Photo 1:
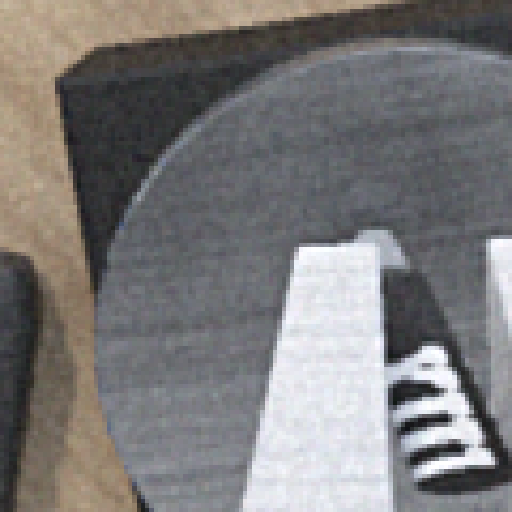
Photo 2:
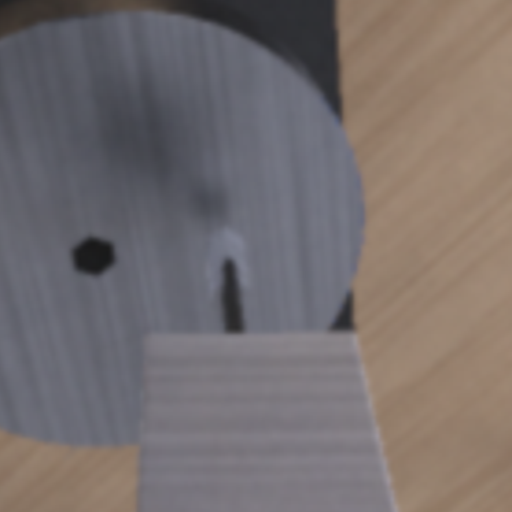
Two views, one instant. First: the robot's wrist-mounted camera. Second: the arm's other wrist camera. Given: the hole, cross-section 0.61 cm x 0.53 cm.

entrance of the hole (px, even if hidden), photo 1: [408, 387]
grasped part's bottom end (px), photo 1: [373, 251]
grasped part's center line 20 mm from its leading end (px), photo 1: [405, 328]
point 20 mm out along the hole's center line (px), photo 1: [423, 456]
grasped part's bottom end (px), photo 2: [224, 244]
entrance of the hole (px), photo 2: [93, 256]
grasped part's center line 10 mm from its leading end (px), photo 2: [230, 295]
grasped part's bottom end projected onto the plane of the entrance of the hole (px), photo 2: [217, 224]
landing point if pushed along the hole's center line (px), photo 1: [371, 240]

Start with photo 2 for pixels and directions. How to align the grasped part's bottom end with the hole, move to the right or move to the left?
left

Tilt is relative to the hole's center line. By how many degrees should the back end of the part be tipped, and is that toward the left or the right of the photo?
7°, toward the right.

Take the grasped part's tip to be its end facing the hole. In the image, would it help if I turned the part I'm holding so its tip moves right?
No

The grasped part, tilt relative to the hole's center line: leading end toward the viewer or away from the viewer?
toward
